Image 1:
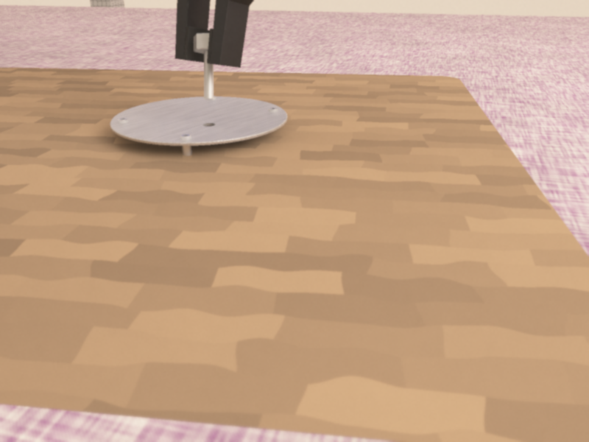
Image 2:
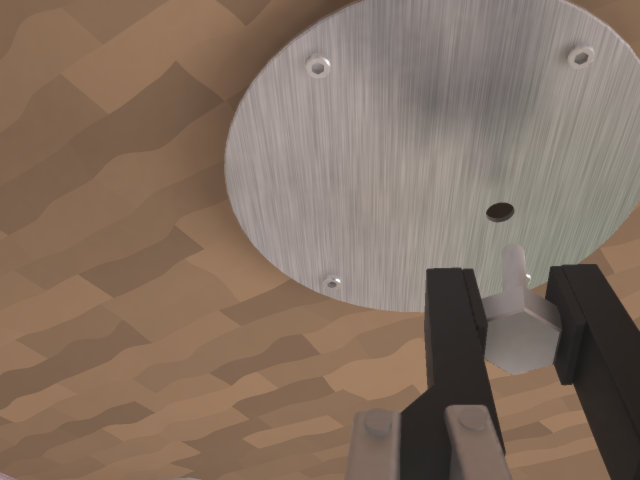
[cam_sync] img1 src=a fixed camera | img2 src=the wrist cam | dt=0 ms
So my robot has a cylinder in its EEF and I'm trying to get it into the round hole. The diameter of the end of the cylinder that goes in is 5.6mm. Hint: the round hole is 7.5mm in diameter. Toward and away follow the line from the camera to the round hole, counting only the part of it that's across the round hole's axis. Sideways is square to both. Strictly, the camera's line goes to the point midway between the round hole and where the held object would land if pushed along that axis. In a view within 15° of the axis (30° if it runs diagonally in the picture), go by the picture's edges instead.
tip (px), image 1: (208, 99)
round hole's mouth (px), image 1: (209, 124)
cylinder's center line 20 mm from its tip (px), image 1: (208, 64)
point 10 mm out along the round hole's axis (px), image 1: (207, 107)
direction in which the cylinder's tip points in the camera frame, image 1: [-0.02, 0.99, 0.12]
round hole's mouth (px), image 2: (500, 212)
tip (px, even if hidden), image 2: (512, 252)
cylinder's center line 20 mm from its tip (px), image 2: (515, 299)
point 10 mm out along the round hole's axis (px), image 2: (506, 239)
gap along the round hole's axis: 14.9 mm
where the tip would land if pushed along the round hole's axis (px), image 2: (502, 210)
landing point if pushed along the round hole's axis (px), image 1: (210, 124)

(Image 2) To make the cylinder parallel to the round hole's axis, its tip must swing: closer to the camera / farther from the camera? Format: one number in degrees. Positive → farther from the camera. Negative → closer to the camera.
-18

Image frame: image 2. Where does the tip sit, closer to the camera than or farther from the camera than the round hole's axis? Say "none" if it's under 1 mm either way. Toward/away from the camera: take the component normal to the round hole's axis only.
none

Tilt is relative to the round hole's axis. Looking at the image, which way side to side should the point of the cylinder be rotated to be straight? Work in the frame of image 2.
Left

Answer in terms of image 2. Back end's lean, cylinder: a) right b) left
b

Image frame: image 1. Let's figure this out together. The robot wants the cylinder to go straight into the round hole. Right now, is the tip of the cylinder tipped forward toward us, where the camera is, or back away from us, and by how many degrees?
Forward toward us, 18 degrees.
